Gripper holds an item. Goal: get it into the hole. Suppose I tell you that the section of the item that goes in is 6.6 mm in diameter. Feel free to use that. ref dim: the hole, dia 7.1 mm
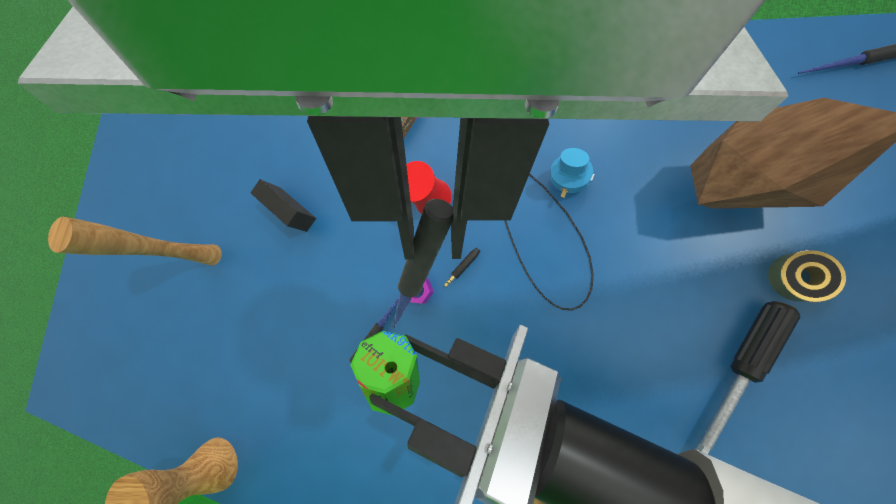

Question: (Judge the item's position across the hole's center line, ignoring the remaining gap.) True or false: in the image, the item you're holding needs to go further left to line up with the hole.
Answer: True
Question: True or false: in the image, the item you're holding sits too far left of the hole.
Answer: False
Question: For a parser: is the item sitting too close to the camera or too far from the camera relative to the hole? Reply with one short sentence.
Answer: It is too far from the camera.
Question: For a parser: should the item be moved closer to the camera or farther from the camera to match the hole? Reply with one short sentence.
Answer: It should be moved closer to the camera.
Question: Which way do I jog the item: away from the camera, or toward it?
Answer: toward
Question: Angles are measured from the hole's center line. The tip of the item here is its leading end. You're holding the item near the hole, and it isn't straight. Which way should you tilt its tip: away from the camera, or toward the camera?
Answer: toward
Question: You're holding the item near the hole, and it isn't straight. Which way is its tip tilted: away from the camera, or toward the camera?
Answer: away
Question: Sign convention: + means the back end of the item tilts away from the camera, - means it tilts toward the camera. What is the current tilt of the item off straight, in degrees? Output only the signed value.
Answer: -9
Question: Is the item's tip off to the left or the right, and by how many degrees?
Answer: The left, 13°
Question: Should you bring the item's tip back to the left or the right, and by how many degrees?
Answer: The right, 13°
